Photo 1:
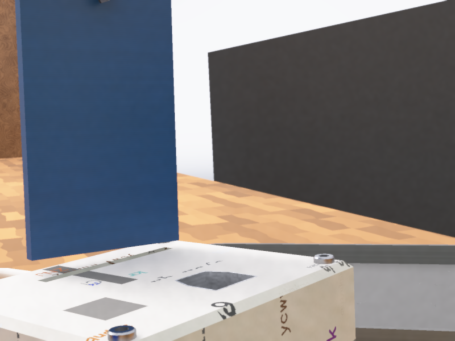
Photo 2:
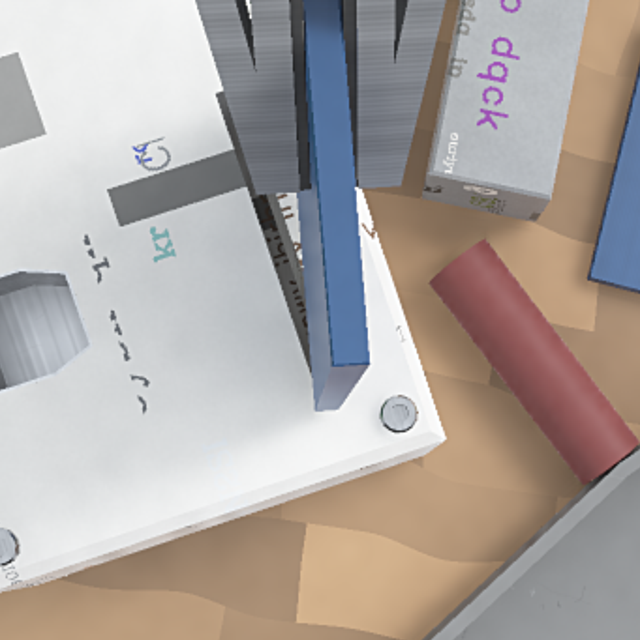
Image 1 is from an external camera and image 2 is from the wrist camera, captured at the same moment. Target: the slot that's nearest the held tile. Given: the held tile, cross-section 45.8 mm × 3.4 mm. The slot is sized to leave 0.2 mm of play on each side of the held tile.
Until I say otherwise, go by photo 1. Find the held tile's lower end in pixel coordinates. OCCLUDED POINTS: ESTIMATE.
(107, 249)

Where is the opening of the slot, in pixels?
(110, 263)

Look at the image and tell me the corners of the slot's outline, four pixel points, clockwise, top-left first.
(37, 280), (164, 247), (173, 248), (45, 282)

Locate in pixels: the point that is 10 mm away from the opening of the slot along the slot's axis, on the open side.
(108, 227)

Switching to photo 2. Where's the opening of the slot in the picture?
(279, 243)

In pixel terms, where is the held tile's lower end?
(313, 249)

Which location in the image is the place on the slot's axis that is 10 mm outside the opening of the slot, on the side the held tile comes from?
(278, 230)

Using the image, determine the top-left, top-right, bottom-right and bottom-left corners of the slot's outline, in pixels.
(214, 93), (239, 85), (344, 393), (319, 401)

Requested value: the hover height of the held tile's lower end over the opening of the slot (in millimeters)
2.9 mm

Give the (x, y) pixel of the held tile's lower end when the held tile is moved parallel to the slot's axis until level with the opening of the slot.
(313, 252)

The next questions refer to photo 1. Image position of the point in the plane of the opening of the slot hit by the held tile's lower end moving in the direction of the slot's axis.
(108, 259)

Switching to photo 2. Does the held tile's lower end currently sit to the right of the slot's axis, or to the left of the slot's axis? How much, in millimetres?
right, 4.8 mm

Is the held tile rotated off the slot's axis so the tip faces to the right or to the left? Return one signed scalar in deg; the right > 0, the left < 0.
-1.0

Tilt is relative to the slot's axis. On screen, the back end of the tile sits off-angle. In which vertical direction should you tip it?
Up

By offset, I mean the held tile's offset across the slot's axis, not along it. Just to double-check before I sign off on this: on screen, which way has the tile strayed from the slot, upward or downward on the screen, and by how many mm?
Downward, 1.2 mm

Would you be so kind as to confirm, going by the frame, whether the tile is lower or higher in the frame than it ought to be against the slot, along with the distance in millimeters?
Lower, 1.2 mm

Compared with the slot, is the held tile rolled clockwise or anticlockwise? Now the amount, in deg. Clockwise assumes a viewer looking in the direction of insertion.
clockwise, 14.0°

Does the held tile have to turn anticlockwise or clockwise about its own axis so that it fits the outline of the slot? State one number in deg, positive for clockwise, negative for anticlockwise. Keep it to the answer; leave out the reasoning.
-14.0

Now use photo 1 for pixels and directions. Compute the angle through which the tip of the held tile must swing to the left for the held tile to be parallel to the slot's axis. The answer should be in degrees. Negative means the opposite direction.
-1.4

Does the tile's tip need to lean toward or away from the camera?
It needs to lean away from the camera.

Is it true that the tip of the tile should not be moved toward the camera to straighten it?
Yes
